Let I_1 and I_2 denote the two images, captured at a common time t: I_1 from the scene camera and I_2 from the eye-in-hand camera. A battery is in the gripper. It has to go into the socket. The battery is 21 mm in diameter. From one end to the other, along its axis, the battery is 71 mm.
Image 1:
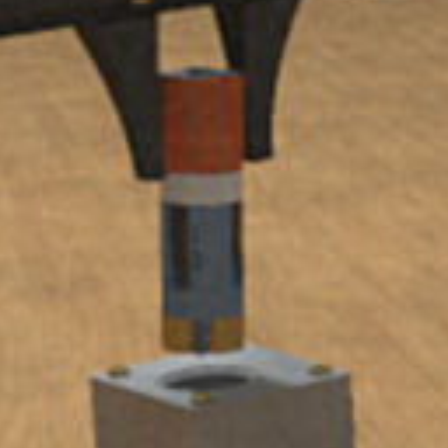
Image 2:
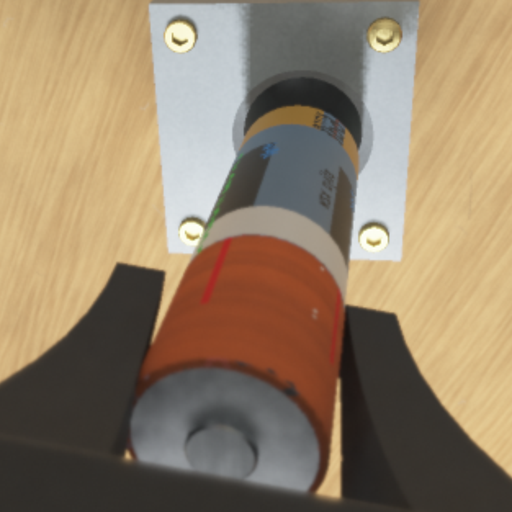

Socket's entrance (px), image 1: (207, 377)
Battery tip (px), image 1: (203, 346)
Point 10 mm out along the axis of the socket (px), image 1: (204, 339)
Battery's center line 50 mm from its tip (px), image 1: (201, 152)
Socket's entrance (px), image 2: (302, 137)
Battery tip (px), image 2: (298, 161)
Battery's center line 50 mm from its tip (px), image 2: (254, 327)
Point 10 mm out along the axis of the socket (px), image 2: (299, 160)
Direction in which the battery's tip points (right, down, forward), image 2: [0.21, -0.43, 0.88]
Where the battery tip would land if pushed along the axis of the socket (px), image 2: (300, 143)
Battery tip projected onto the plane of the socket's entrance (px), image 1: (205, 376)
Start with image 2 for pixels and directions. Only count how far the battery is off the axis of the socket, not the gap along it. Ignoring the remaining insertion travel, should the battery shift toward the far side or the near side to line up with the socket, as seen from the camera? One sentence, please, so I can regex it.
It should shift toward the near side.
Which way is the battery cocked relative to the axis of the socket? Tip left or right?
Right
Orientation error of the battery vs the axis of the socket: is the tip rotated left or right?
Right
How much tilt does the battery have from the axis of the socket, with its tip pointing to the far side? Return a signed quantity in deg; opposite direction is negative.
1
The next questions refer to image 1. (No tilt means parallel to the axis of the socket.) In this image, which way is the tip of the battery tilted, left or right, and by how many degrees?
Left, 4 degrees
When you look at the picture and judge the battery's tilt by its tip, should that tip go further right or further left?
The tip should go further right.
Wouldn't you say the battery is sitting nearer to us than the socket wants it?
No
